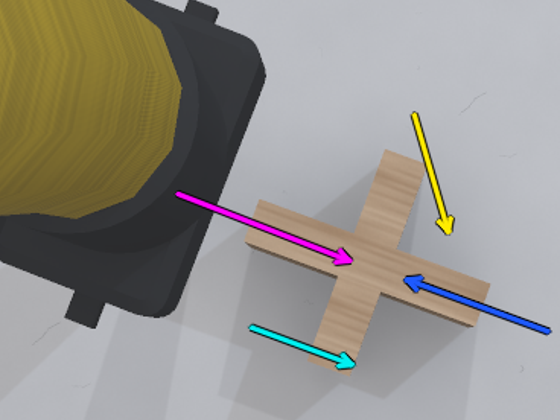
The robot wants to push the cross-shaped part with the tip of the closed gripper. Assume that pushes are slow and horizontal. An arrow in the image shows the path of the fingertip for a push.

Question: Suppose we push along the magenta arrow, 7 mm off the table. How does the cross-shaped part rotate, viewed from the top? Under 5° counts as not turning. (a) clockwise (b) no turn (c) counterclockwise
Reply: b
